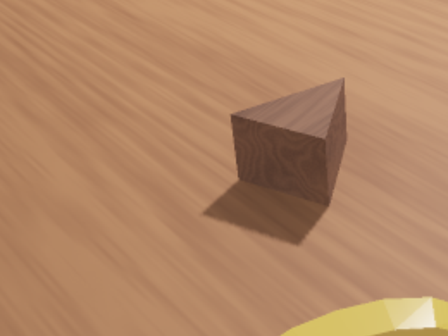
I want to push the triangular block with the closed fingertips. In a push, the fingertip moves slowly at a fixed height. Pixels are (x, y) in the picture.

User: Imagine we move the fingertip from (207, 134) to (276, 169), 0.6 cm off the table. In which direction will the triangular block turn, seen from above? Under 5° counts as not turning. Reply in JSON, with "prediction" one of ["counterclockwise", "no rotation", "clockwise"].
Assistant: {"prediction": "counterclockwise"}
